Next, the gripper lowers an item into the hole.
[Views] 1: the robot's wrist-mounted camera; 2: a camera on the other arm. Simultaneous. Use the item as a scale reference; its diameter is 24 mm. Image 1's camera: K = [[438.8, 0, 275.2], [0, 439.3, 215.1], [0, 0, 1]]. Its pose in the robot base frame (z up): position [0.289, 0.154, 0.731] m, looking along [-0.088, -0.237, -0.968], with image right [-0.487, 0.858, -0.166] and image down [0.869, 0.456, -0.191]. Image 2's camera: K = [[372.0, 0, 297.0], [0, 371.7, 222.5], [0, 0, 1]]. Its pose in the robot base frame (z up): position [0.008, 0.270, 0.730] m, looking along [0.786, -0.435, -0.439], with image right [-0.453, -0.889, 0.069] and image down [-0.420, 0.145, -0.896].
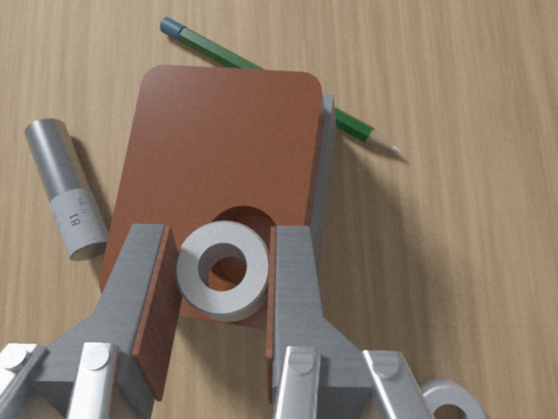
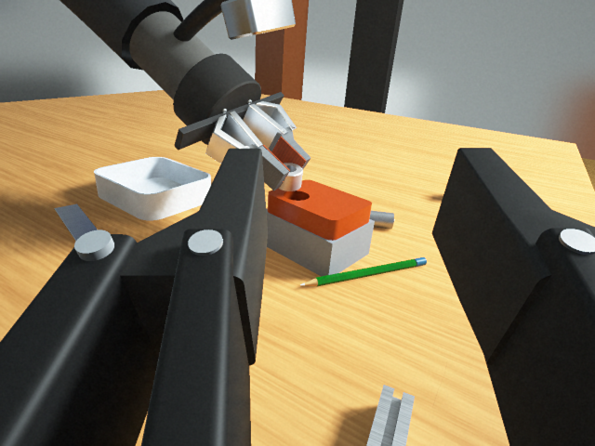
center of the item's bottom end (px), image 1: x=230, y=278
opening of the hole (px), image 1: x=241, y=244
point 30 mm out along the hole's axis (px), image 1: x=210, y=228
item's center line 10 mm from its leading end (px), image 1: x=225, y=271
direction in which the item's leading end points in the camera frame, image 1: [0.01, 0.31, 0.95]
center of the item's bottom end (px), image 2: x=288, y=184
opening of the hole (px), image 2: x=296, y=195
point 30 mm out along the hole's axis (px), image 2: x=298, y=164
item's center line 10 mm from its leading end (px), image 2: x=289, y=175
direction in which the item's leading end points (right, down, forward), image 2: [-0.08, 0.80, 0.60]
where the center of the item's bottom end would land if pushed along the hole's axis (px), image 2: x=288, y=192
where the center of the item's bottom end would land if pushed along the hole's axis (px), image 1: x=236, y=279
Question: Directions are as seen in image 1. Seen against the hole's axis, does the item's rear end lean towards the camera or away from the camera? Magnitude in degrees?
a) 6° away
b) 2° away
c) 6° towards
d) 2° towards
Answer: c
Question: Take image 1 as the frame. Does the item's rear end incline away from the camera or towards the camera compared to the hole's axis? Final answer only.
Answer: towards
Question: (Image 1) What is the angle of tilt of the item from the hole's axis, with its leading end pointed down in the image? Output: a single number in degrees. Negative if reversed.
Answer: +9
